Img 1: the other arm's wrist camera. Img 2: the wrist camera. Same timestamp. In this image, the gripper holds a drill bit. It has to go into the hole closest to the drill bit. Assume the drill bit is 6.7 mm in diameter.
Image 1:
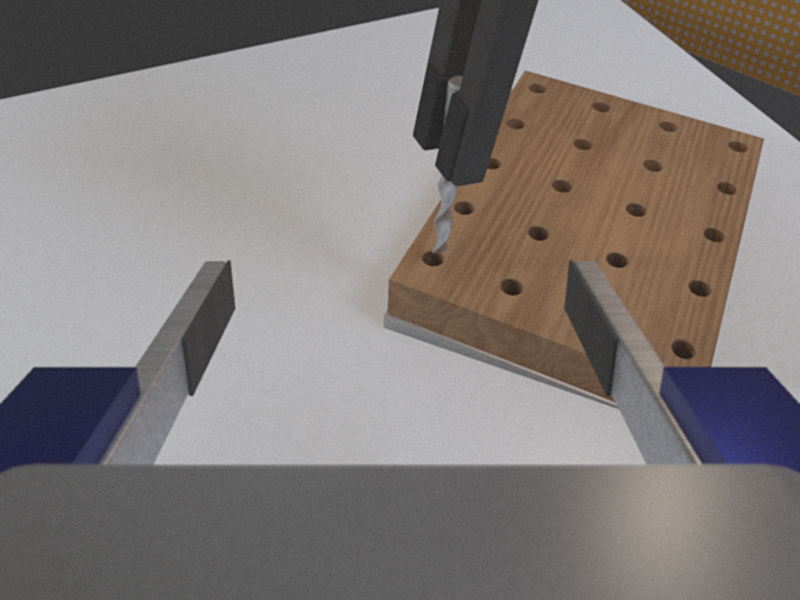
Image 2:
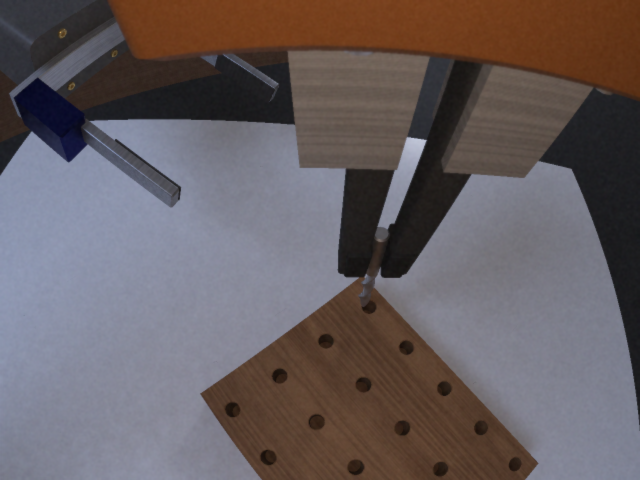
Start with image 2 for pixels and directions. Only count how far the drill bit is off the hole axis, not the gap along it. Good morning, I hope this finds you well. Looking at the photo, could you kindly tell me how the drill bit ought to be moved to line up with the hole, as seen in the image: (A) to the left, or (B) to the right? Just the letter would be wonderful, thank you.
B
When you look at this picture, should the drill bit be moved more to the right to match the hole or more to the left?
right
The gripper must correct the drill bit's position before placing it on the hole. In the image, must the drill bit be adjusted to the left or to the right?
To the right
